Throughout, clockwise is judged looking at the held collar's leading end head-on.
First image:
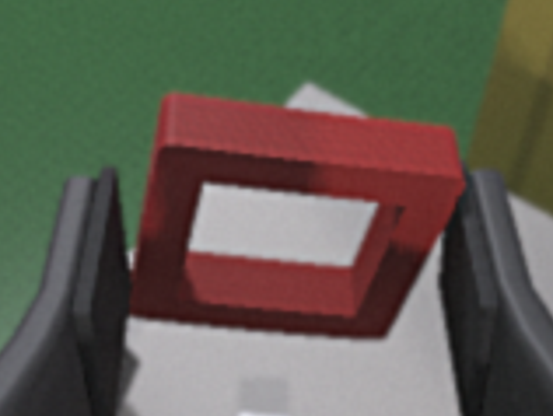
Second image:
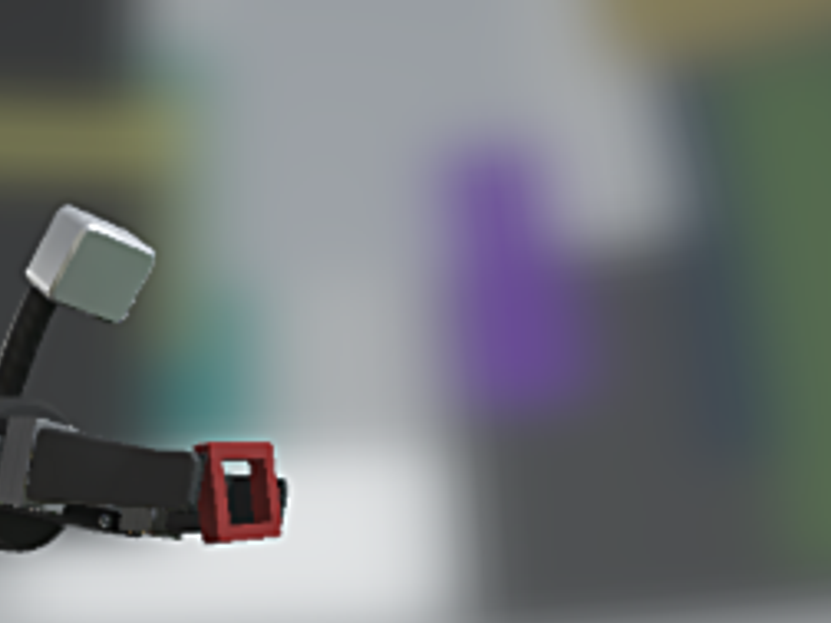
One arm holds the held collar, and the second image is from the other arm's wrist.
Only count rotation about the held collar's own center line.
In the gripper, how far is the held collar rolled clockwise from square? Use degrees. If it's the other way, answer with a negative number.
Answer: -12.4
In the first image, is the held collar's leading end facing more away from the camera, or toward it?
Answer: Away
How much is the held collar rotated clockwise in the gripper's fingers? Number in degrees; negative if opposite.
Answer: -12.4
